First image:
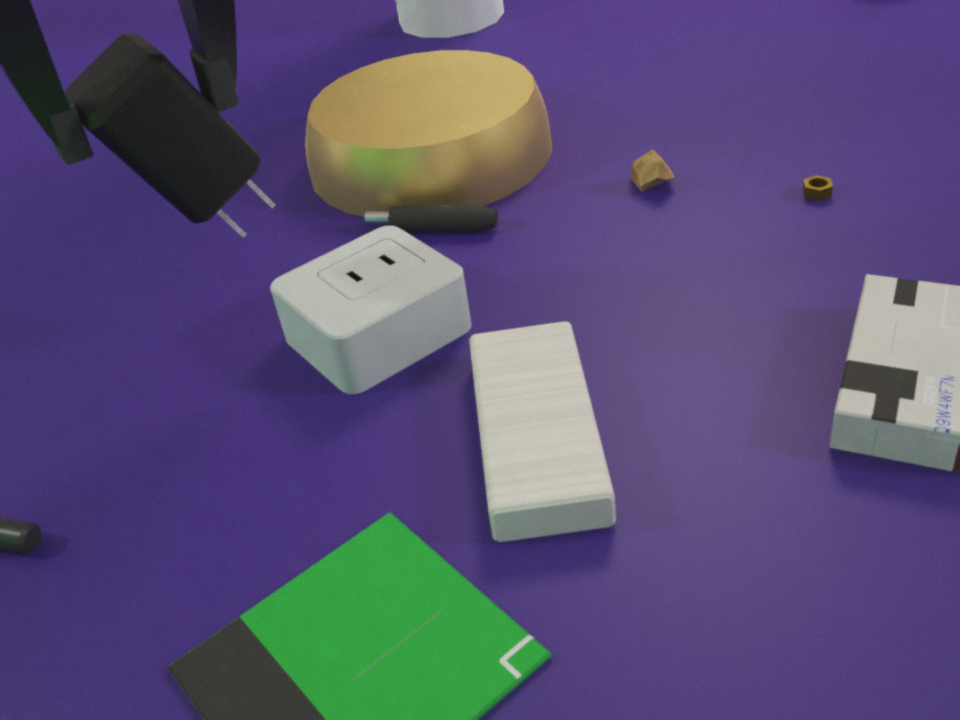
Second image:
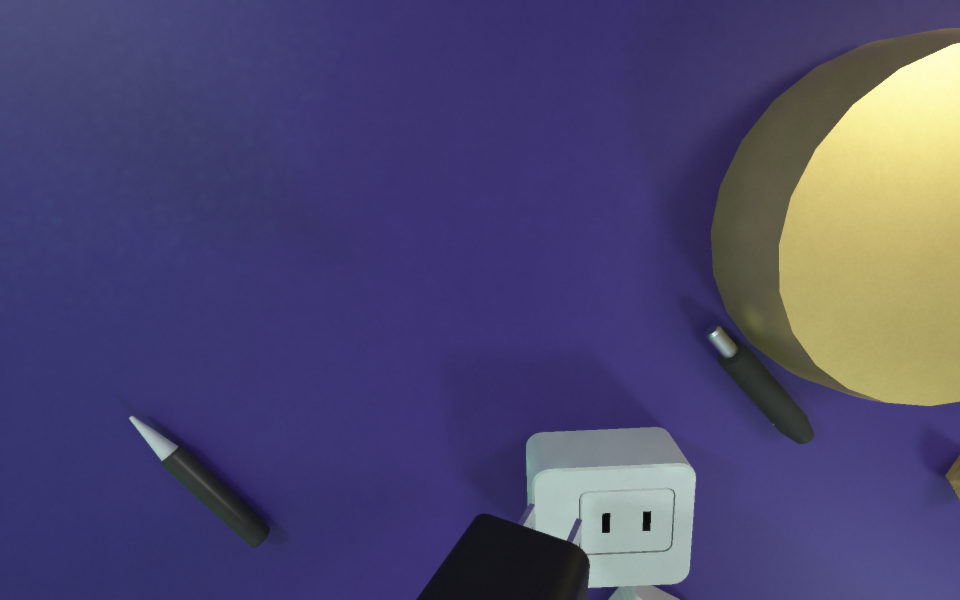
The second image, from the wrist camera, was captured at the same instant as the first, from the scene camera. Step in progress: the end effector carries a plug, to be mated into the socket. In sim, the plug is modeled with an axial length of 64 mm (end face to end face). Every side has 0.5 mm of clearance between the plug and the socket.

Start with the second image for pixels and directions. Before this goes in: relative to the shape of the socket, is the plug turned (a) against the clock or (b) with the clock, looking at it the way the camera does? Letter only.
b
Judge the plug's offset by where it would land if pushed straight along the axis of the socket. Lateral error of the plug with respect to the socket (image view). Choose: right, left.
Left
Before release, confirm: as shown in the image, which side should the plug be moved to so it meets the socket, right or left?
Right
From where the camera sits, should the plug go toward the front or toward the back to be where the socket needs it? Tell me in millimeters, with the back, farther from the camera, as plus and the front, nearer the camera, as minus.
+25.8 mm
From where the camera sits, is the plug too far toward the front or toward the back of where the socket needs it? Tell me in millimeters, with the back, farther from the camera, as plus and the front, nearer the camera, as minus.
-25.8 mm
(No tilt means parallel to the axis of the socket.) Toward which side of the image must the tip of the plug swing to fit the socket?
Left
